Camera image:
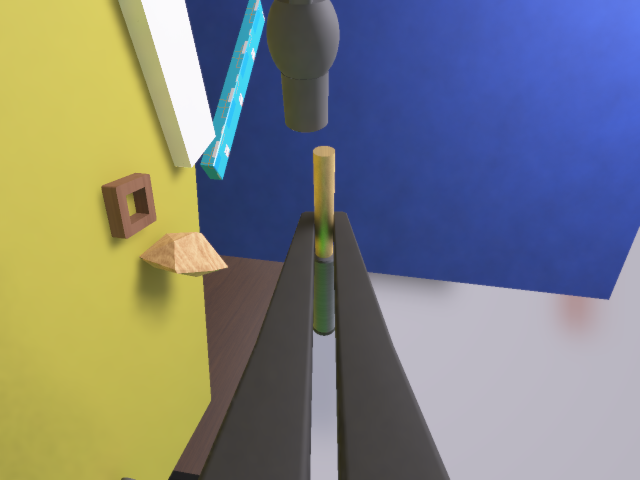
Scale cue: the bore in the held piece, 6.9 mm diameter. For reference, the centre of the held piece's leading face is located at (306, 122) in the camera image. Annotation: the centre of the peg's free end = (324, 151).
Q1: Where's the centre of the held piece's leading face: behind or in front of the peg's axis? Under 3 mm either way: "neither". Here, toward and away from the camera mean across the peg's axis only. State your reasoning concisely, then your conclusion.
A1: Leading end at (306, 122), peg at (324, 151)
Gap along the axis ≈ 4.9 mm
Pushed straight on, it lands at (307, 137)
Its miss has a component of 13.5 px away from the viewer
Scale that way ≈ 1.57 px/mm
Offset = 13.5 / 1.57 = 8.6 mm
Final answer: behind
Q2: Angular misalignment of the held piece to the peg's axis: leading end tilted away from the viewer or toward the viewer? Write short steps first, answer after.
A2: If it were straight, the held piece would be seen about 67° from end-on
It's seen about 62° from end-on
Its rear end leans 67 - 62 = 5° toward the viewer, so its leading end points away from the viewer
Final answer: away
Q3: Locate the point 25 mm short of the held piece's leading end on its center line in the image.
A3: (302, 25)
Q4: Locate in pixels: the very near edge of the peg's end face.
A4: (324, 156)
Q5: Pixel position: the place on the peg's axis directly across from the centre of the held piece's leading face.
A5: (324, 134)
